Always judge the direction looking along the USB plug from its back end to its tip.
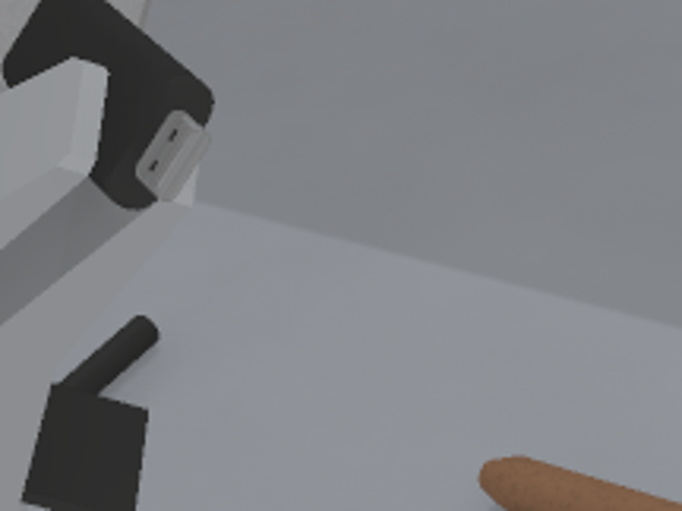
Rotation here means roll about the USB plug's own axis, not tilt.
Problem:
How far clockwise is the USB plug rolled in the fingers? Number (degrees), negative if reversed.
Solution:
-12
